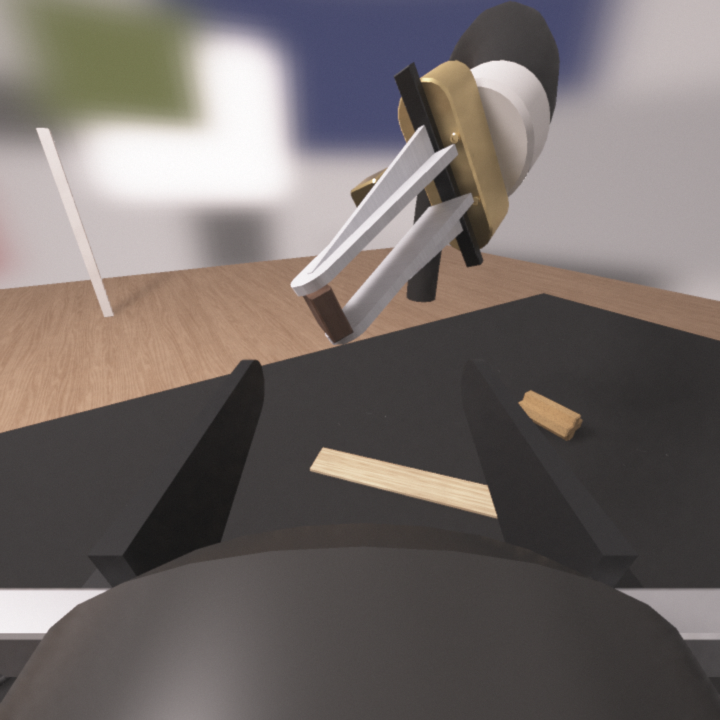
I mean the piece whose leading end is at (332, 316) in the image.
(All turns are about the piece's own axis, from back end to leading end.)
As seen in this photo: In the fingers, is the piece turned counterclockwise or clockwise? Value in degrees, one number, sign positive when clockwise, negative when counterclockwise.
6

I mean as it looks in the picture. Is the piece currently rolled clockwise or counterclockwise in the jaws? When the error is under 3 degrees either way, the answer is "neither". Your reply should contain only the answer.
clockwise

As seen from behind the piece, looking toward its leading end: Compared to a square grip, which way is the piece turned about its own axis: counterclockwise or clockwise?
counterclockwise

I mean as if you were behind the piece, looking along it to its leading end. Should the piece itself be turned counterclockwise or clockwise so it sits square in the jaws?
clockwise
